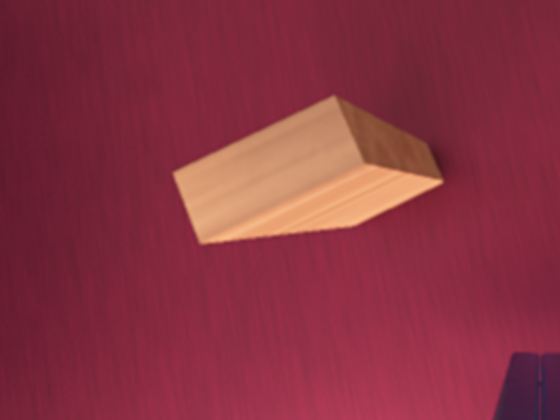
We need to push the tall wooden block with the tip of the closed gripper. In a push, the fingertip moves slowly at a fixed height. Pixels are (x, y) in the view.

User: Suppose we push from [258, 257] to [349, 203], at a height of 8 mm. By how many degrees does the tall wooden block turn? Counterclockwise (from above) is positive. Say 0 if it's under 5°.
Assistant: 0
